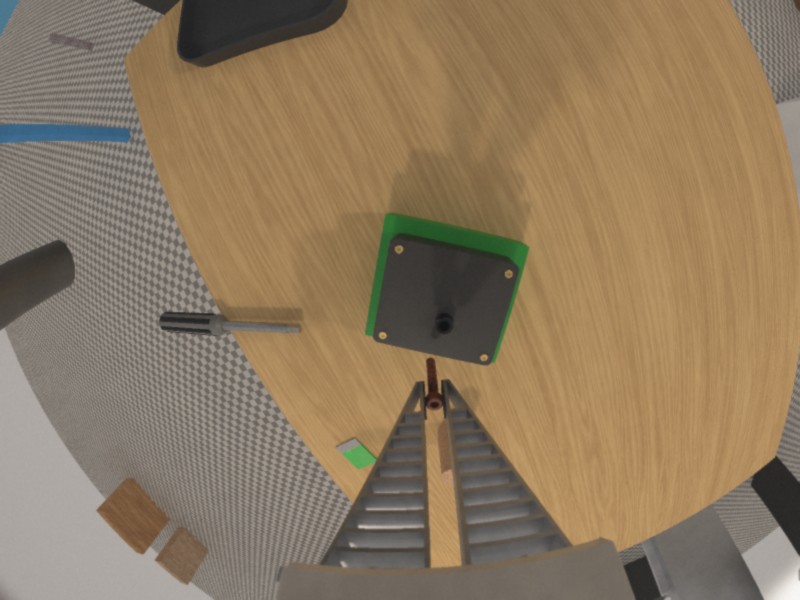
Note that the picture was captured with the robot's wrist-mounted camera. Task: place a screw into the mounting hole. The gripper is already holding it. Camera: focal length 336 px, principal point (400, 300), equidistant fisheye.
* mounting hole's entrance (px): (444, 326)
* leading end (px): (430, 361)
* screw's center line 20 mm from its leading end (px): (432, 384)
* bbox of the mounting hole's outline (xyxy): [438, 320, 449, 331]
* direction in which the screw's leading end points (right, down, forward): [0.02, -0.40, 0.92]
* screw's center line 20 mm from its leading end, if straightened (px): (428, 380)

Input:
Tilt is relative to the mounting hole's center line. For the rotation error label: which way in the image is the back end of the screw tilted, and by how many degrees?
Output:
Right, 6°

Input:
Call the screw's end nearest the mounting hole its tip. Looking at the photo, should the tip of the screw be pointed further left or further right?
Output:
It should be pointed further right.

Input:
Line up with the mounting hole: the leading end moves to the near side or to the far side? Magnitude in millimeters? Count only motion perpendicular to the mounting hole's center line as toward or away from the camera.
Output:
18.7 mm to the near side

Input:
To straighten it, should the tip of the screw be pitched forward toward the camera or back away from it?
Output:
The tip should be pitched back away from the camera.

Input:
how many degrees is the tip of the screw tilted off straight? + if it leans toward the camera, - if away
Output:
+6°

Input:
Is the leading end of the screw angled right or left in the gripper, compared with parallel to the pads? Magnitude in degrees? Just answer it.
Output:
0°
